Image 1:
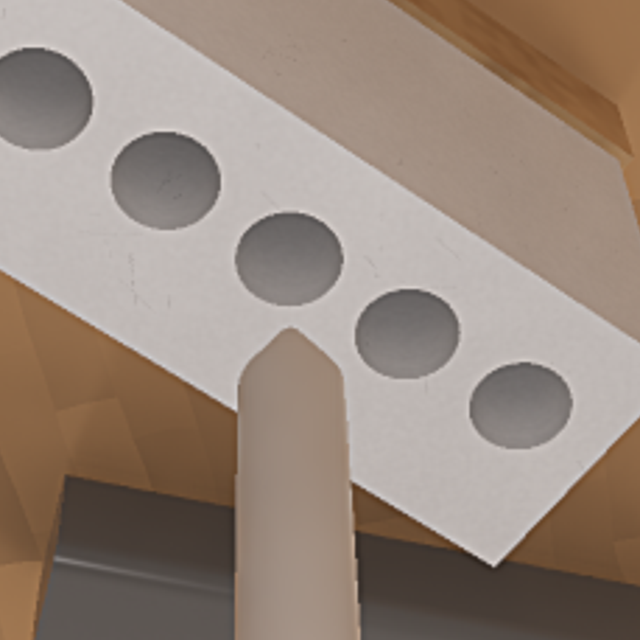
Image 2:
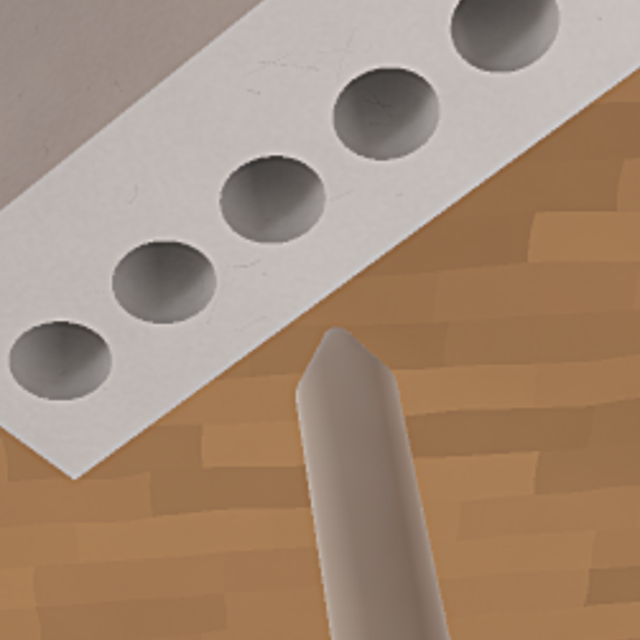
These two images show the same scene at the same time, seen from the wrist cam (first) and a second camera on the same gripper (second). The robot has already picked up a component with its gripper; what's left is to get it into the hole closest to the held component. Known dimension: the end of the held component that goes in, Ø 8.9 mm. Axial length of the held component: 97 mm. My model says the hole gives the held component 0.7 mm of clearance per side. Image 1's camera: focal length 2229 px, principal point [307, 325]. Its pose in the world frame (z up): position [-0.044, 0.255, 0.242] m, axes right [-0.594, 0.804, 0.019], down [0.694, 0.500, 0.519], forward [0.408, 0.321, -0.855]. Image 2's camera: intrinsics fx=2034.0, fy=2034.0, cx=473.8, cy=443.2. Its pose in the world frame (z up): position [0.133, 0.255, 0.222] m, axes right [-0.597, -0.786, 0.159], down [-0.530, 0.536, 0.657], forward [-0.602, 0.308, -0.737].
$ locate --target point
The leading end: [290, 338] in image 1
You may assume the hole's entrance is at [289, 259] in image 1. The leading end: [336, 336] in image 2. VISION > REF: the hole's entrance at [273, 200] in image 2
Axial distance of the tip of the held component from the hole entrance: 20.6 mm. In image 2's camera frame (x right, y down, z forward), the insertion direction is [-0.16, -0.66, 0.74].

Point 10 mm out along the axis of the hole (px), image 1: [290, 314]
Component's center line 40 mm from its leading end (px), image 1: [297, 637]
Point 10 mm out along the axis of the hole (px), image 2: [282, 262]
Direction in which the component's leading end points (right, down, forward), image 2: [-0.16, -0.66, 0.74]
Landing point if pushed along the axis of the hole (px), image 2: [313, 205]
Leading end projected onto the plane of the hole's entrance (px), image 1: [287, 222]

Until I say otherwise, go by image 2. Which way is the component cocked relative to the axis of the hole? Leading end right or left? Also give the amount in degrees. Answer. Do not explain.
0°

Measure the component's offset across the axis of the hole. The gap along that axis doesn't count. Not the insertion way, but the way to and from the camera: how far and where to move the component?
1 mm closer to the camera

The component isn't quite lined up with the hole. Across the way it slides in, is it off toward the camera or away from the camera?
away

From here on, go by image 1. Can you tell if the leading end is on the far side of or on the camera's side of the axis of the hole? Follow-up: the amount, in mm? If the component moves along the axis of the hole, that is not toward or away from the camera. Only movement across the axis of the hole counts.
Camera's side, 4 mm
